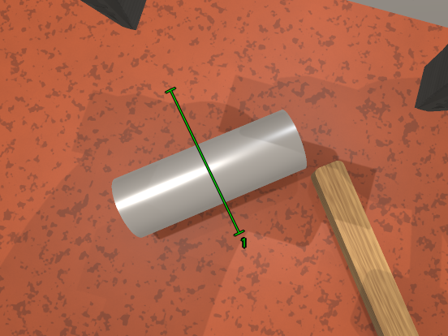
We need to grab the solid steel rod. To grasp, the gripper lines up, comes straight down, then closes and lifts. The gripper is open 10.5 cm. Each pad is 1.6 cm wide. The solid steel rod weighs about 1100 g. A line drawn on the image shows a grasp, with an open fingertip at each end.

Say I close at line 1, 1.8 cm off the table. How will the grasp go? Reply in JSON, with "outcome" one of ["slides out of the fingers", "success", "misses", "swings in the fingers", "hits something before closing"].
{"outcome": "success"}
